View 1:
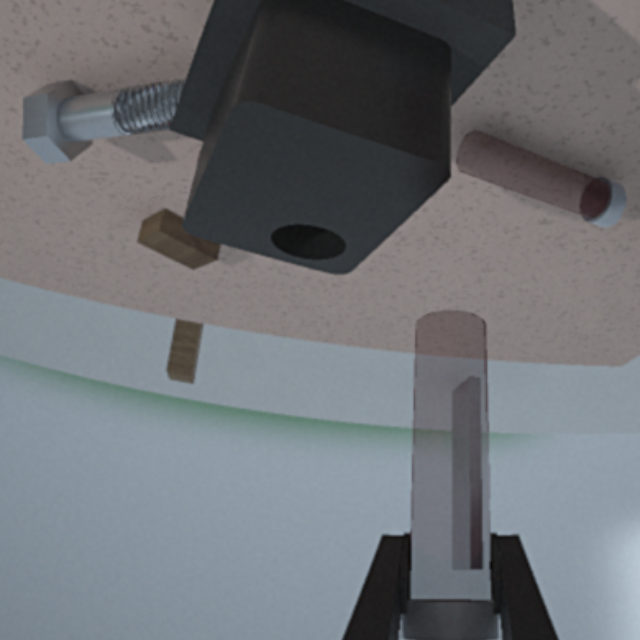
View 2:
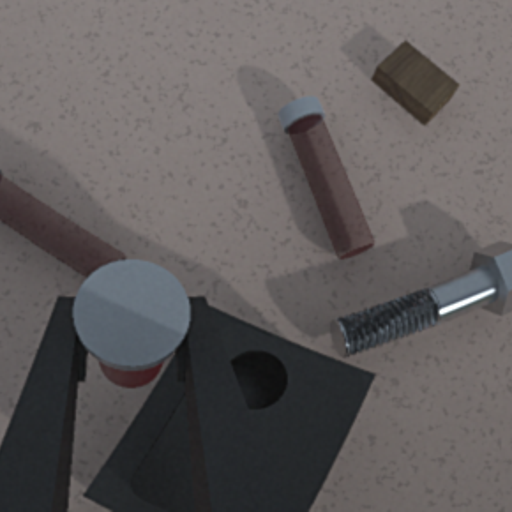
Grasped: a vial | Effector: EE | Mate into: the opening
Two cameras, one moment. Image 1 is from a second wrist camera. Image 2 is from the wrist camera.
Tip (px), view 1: (451, 322)
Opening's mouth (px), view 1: (308, 242)
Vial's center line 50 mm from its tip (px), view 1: (450, 507)
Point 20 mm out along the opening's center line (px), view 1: (300, 308)
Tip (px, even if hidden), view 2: (131, 359)
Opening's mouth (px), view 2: (255, 379)
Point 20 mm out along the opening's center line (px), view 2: (265, 372)
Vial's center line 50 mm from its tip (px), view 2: (131, 336)
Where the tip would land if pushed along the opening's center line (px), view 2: (131, 367)
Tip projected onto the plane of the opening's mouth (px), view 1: (451, 254)

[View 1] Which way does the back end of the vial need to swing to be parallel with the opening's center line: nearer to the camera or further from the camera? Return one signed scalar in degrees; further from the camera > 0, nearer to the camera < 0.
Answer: 1

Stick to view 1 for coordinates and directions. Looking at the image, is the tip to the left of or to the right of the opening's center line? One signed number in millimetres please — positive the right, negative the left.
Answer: 40.2

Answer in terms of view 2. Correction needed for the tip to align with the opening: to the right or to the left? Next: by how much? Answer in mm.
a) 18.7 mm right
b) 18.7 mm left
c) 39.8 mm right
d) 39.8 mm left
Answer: c

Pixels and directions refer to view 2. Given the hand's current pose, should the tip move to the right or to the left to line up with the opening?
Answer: Right
